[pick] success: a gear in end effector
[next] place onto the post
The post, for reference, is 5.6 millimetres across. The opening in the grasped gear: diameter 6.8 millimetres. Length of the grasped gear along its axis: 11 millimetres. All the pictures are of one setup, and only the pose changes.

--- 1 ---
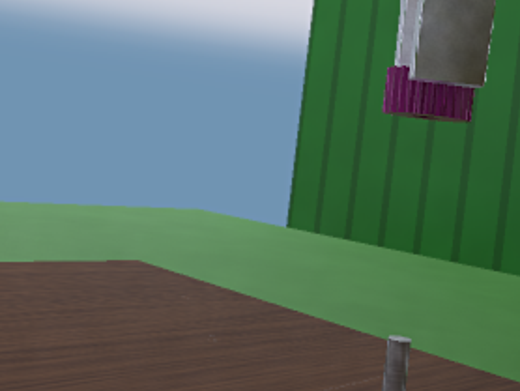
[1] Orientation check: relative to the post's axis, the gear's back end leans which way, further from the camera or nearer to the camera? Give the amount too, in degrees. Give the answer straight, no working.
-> 0 deg
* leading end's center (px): (426, 117)

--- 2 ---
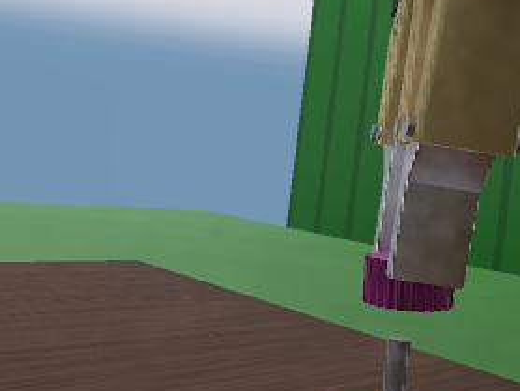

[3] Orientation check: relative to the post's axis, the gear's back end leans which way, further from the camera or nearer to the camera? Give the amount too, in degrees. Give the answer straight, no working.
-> 1 deg nearer
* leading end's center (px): (407, 302)

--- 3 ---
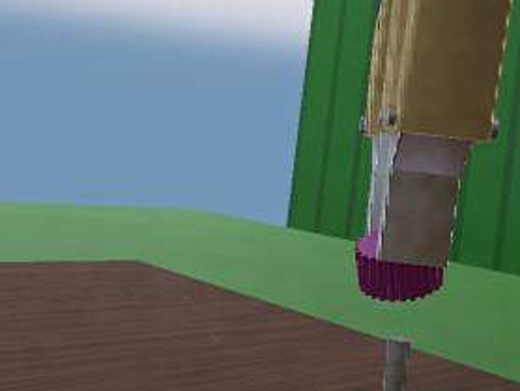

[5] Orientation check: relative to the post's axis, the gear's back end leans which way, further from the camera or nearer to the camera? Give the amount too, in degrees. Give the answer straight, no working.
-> 19 deg nearer
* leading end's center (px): (400, 282)
